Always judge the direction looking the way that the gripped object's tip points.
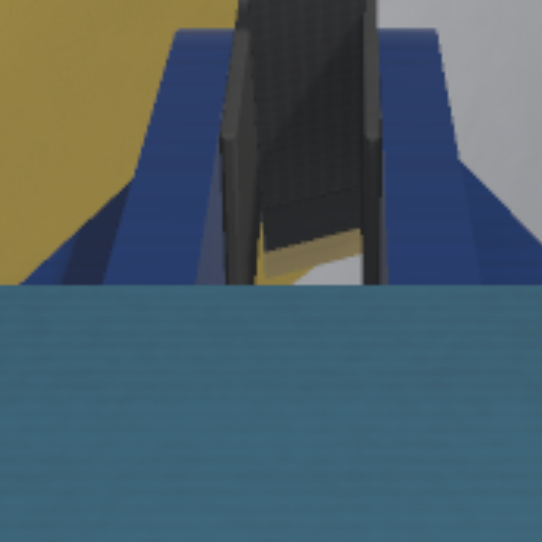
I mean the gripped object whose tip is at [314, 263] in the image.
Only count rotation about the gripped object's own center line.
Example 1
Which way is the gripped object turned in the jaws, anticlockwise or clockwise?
anticlockwise
